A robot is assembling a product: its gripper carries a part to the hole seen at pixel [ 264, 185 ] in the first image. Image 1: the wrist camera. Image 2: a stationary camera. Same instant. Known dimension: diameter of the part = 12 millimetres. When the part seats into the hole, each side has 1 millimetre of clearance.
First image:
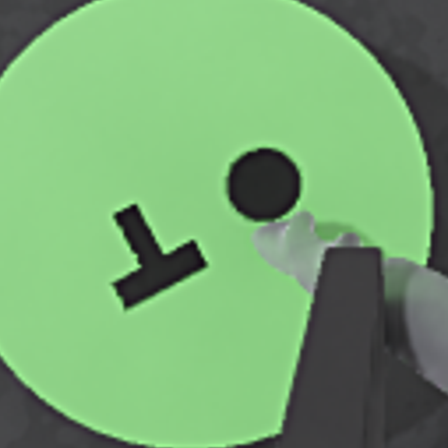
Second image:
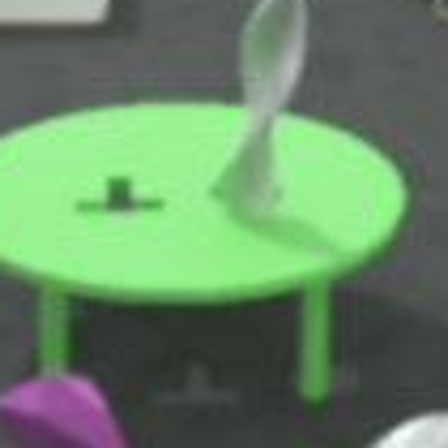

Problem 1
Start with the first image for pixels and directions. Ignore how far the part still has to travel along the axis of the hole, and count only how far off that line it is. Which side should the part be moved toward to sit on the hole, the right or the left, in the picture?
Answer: left

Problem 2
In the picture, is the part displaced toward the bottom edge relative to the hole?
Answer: Yes

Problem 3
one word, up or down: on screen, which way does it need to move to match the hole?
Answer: up

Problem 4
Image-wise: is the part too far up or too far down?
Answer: Too far down

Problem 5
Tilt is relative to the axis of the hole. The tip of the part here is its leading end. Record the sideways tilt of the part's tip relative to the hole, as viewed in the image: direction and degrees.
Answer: Left, 9.9°
